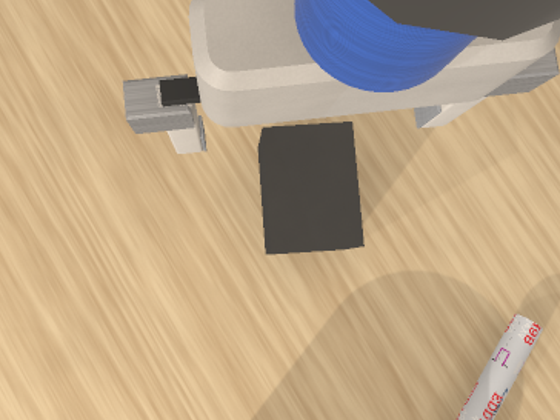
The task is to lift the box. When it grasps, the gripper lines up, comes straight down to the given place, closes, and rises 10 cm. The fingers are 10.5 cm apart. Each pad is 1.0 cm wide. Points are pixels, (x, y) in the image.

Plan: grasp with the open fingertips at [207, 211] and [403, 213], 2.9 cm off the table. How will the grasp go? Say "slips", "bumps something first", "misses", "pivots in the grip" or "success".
success
